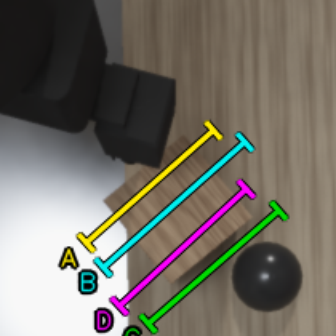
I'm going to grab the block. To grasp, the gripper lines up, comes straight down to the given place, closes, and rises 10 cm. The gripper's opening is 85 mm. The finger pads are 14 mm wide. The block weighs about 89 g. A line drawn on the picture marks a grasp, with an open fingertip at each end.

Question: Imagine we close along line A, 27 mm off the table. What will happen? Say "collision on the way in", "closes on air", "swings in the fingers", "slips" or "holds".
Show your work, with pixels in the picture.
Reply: Open fingertips: (86, 242) and (213, 130)
Way in: clear.
The fingers overlap it by 41 mm from their tips.
Width at the pads: 46 mm
Once gripped, the pads press on it head-on.
Weight: about 89 g
Center of mass: (176, 216), 22 mm horizontally from the middle of where it's gripped
The pads can hold that.
Answer: holds
